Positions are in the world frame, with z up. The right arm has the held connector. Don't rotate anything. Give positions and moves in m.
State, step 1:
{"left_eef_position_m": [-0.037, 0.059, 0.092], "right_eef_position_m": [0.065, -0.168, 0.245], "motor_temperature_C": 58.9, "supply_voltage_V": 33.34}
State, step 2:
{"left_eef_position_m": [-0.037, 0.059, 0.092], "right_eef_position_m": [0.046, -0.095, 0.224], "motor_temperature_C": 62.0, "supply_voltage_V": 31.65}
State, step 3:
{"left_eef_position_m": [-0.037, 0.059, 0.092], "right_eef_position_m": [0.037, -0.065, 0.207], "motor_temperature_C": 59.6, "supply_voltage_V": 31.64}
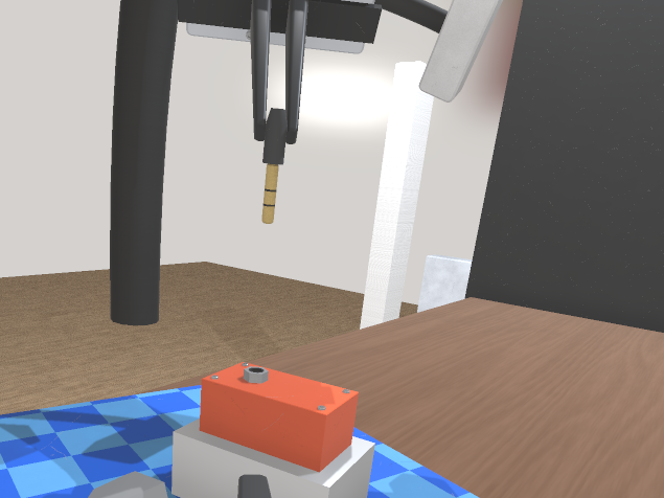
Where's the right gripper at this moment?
[0.037, -0.065, 0.207]
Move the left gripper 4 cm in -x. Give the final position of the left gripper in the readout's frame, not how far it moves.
[-0.077, 0.059, 0.092]
